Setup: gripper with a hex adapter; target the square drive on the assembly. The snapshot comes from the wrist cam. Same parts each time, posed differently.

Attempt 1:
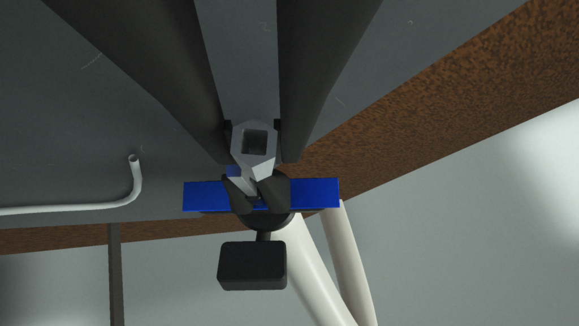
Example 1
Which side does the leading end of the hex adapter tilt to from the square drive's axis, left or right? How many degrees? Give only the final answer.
4° left
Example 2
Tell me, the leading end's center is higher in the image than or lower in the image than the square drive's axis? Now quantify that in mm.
1 mm higher
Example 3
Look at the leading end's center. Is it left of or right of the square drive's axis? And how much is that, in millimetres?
11 mm right
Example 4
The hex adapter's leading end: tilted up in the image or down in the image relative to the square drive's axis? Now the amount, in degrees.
5° up
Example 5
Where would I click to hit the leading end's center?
x=258, y=166
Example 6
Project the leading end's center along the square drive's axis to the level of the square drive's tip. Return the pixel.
x=258, y=166
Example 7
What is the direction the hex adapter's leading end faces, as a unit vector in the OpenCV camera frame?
[-0.07, 0.13, 0.99]

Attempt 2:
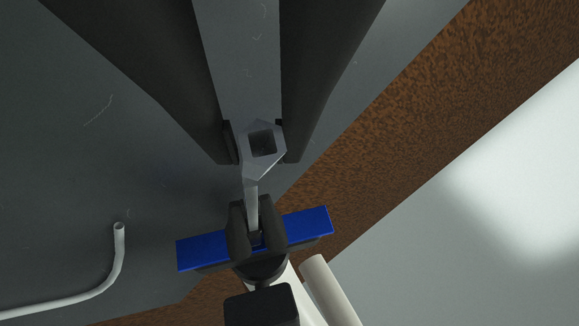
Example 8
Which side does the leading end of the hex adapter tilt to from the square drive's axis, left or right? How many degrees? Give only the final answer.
3° left
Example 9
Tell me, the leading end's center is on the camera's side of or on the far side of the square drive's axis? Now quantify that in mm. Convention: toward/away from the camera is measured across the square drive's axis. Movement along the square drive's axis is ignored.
0 mm
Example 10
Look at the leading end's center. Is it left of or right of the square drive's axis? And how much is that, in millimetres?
2 mm right
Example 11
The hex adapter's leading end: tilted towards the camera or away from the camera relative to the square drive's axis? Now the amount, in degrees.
22° away
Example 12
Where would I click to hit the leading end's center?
x=253, y=165
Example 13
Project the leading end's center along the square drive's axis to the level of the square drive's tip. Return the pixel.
x=254, y=180
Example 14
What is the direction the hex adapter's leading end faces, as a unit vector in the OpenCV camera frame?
[-0.16, 0.12, 0.98]
